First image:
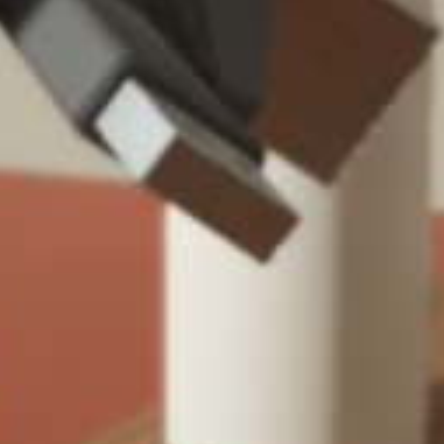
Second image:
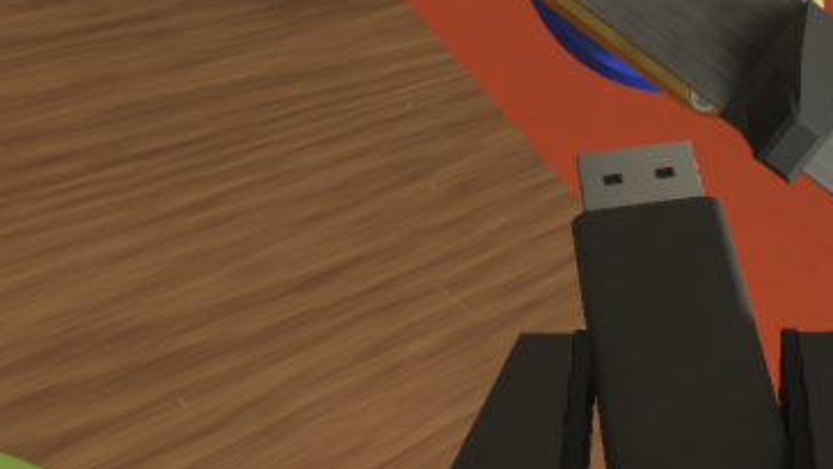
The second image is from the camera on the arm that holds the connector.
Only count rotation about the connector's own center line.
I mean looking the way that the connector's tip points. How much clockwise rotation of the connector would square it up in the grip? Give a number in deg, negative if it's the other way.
3
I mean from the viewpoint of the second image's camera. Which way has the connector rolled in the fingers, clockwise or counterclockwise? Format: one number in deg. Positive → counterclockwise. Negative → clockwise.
3
